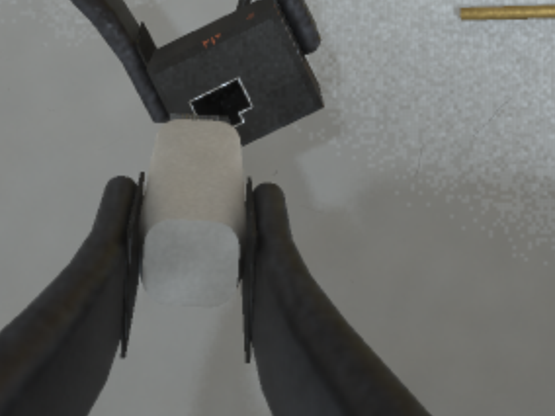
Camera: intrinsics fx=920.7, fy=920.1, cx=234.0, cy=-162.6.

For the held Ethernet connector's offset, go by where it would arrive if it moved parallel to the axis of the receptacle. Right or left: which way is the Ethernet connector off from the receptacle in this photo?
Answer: It's off to the left.
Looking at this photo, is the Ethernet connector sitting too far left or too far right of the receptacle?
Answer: It's sitting too far left.
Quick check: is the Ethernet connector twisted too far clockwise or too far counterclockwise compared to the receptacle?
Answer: clockwise
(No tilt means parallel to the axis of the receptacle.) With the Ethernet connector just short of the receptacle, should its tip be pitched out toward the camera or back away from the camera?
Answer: Out toward the camera
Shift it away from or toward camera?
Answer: Away
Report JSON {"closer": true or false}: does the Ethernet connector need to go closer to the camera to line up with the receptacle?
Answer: {"closer": false}
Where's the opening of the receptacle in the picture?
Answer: (221, 104)
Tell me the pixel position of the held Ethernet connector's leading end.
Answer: (198, 131)
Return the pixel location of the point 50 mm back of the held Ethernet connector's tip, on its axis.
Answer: (192, 242)
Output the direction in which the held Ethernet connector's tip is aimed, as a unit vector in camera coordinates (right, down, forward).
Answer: [-0.02, 0.00, 1.00]
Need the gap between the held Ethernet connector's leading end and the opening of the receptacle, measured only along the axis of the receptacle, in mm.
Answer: 23 mm
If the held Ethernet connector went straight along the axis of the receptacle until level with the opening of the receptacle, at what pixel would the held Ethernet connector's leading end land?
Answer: (205, 96)
